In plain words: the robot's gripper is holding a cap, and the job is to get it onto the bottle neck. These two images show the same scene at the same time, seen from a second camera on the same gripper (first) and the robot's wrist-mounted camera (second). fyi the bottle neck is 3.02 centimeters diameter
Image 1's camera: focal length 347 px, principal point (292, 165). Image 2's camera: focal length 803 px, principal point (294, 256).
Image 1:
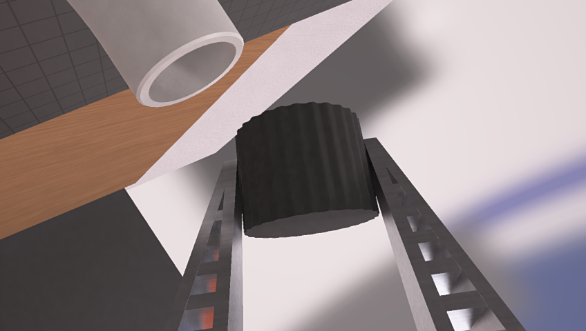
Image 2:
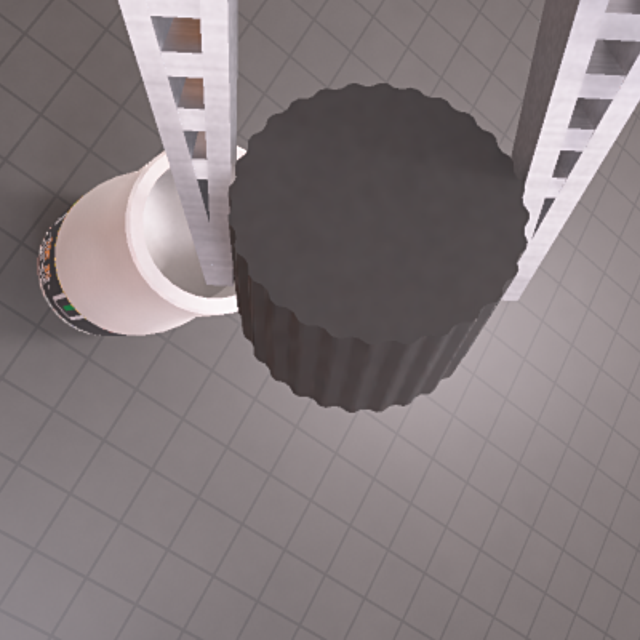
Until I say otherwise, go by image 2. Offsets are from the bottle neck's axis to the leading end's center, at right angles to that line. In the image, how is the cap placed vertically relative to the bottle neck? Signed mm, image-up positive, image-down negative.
-15.6 mm
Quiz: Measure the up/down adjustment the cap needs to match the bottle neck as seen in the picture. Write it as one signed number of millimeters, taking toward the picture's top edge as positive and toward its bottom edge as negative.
+15.6 mm
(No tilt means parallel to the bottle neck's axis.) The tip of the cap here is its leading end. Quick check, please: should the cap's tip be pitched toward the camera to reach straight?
Yes
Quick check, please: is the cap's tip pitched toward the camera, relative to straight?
No
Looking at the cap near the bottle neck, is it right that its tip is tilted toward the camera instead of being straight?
No
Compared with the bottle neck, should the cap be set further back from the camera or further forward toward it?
Further forward
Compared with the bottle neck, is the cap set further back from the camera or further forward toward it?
Further back
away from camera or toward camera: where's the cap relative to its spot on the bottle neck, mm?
away from camera, 9.5 mm
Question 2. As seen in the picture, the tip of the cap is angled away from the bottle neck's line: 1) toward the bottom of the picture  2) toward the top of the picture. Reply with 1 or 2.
1
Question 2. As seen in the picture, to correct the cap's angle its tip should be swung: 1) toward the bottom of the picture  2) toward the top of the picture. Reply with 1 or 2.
2
